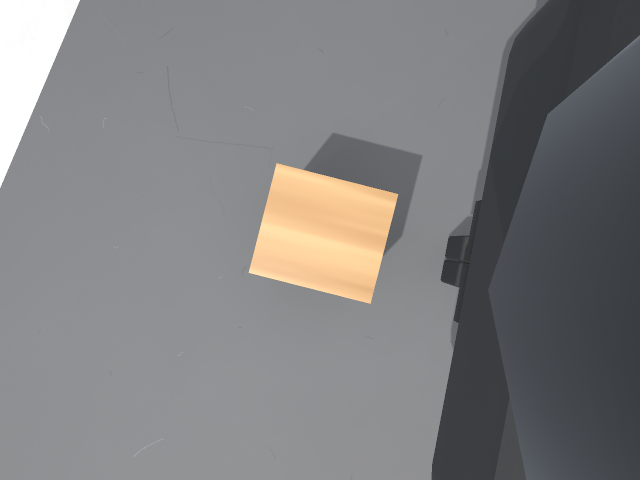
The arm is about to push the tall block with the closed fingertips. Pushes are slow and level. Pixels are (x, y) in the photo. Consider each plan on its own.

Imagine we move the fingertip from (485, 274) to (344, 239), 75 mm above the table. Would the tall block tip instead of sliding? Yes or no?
Yes

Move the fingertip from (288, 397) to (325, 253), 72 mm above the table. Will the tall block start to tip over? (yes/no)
yes
